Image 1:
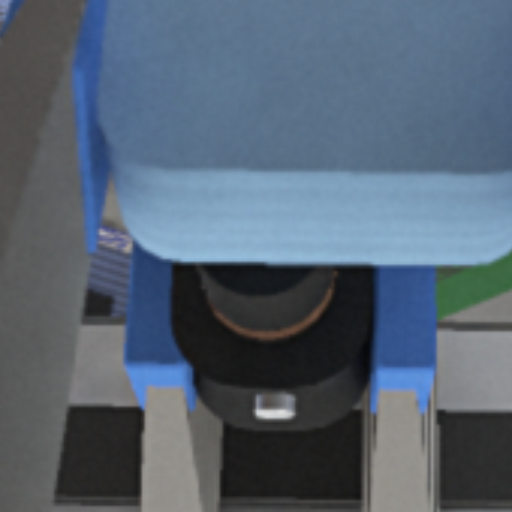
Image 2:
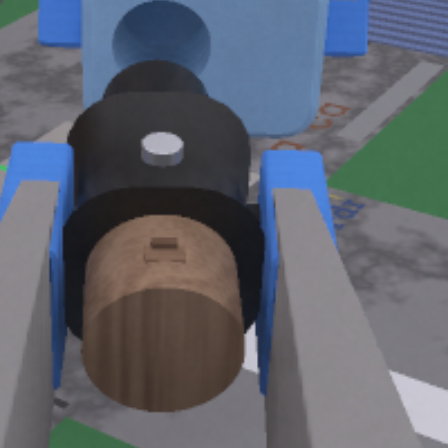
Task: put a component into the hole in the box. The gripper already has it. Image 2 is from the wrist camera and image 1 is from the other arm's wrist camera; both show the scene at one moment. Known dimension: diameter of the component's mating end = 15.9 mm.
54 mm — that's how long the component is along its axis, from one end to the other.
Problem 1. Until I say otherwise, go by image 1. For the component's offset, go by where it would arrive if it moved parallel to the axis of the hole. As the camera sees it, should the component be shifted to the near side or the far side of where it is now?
the far side
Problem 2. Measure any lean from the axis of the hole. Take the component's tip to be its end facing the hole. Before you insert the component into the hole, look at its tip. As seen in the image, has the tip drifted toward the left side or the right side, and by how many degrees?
The left side, 3 degrees
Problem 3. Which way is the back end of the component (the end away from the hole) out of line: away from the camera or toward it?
Away from the camera
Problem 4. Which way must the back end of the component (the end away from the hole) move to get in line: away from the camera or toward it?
Toward it
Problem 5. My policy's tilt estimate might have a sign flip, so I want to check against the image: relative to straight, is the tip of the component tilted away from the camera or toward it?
The tip is tilted toward the camera.
